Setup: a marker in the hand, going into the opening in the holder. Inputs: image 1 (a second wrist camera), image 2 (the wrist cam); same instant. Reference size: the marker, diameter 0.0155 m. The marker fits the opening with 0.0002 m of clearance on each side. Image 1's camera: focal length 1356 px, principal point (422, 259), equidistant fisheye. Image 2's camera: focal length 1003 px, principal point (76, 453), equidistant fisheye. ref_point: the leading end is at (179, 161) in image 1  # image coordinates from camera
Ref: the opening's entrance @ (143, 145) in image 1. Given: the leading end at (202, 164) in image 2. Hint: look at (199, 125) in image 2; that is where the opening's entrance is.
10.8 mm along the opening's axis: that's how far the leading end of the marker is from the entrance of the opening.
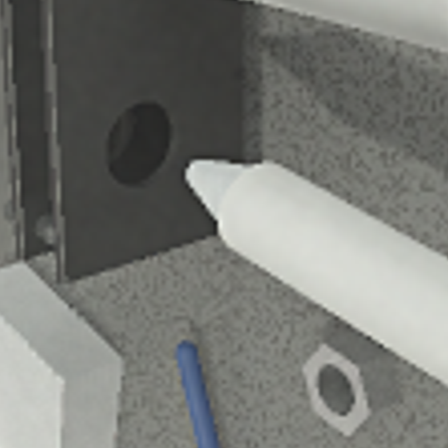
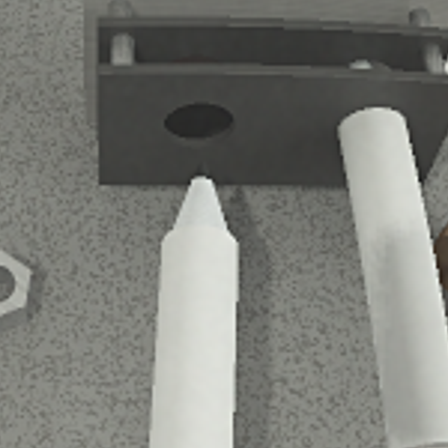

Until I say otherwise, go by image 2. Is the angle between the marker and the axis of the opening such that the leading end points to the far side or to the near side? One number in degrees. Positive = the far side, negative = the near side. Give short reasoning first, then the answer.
If it were straight, the marker would be seen about 54° from end-on
It's seen about 53° from end-on
Its rear end leans 54 - 53 = 1° to the near side, so its leading end points to the far side
Answer: 1
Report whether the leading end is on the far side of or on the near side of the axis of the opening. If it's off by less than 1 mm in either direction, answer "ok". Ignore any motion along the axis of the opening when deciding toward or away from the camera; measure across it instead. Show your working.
Image 2: leading end at (202, 164), opening at (199, 125)
Image 1: leading end at (179, 161), opening at (143, 145)
Let g be the gap along the axis, d the offset away from image 2's camera, and s the offset to the right in image 2
s ≈ -0.1 mm
In image 2 it looks 8.4 mm out along the axis: 0.79 g + 0.62 d = 8.4
In image 1 it looks 0.2 mm across the axis (down is positive): -0.63 d - 0.78 s = 0.2
Solving: g = 10.8 mm, d = -0.2 mm
Answer: ok
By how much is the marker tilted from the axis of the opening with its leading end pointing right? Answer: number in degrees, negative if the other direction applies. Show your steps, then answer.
Leading end at (202, 164)
50 mm back along its center line: (194, 374)
If it were straight, that would be at (221, 377)
The difference has a component of 26.3 px left
At about 5.23 px/mm, that's 26.3 / 5.23 = 5.0 mm
Its rear end leans asin(5.0 / 50) = 6° that way, so its leading end points right
Answer: 6
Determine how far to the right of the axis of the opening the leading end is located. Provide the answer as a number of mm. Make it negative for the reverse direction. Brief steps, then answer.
Leading end at (202, 164), opening at (199, 125)
Gap along the axis ≈ 10.8 mm
Pushed straight in, it lands at (198, 125)
Its miss has a component of 0.3 px left
Scale that way ≈ 4.55 px/mm
Offset = 0.3 / 4.55 = 0.1 mm
Answer: -0.1
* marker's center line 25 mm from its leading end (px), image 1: (272, 216)
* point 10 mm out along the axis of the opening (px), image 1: (177, 159)
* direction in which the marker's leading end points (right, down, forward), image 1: [-0.71, -0.40, 0.58]
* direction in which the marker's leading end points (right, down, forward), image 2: [0.09, -0.93, 0.35]
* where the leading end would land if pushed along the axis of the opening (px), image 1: (142, 145)
